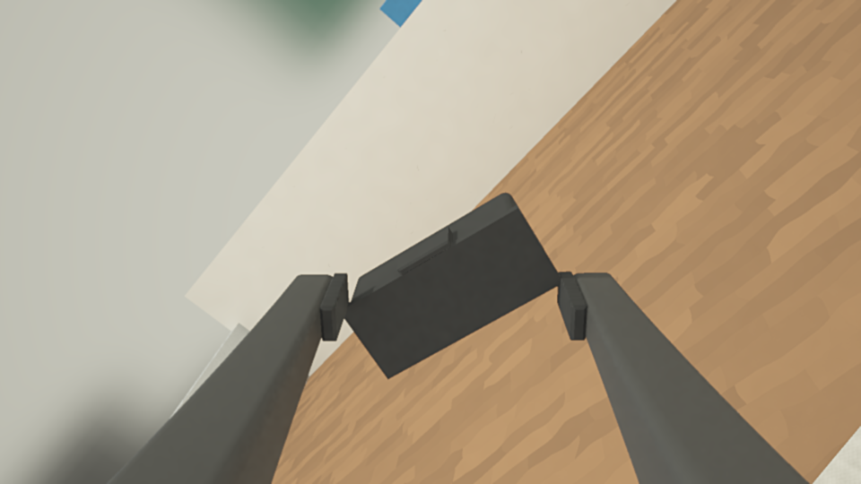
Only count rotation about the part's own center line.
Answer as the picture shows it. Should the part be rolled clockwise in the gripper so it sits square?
Yes
